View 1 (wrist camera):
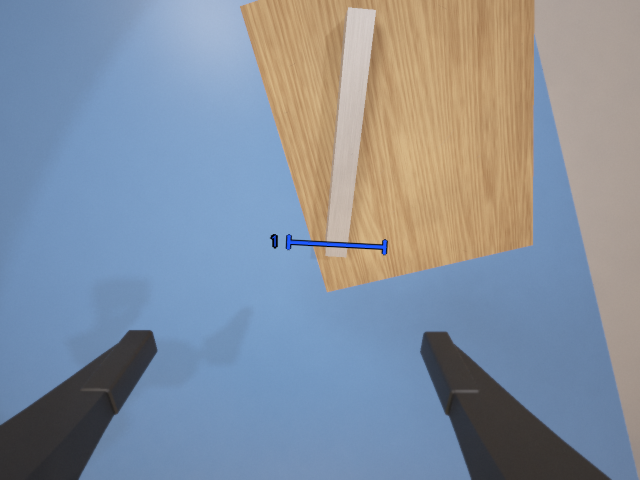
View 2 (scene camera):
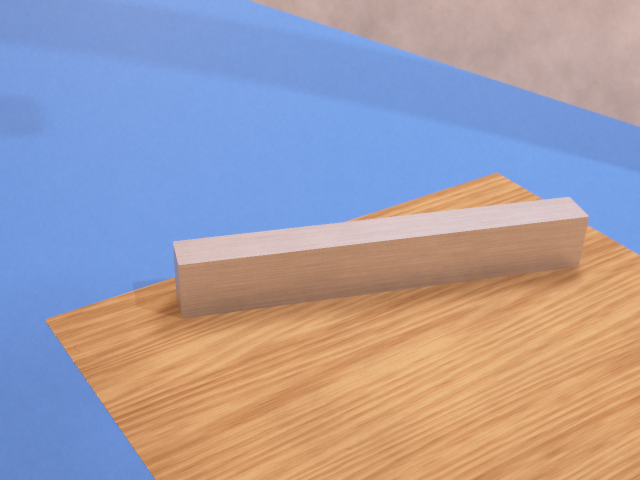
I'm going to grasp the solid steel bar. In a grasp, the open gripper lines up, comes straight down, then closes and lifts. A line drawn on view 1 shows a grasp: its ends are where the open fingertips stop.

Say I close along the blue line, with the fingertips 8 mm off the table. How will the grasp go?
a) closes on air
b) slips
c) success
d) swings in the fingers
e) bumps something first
d
